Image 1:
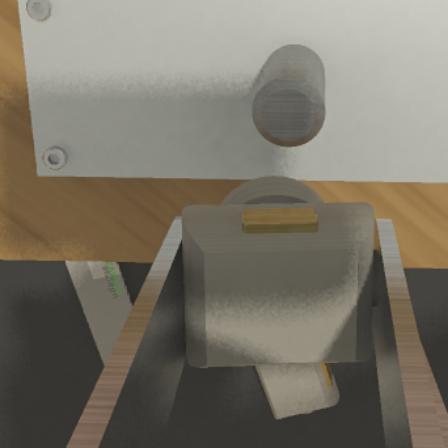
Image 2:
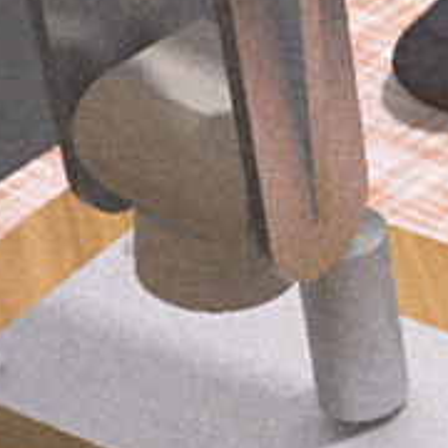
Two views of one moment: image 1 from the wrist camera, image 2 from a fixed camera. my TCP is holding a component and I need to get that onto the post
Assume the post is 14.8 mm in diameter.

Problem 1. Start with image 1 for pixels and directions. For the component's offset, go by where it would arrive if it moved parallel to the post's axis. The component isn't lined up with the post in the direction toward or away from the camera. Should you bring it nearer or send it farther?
Nearer

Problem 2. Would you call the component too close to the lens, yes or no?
No

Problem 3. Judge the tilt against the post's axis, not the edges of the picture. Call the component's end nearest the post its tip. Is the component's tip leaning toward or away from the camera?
It's leaning away from the camera.

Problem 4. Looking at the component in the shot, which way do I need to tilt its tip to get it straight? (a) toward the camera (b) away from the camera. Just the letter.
a

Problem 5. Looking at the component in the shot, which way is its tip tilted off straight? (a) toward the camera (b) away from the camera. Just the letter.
b

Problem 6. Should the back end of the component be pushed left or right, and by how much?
Left, 5°

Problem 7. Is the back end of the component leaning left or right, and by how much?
Right, 5°

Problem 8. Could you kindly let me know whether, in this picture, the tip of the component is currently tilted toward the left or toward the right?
The tip is tilted toward the left.
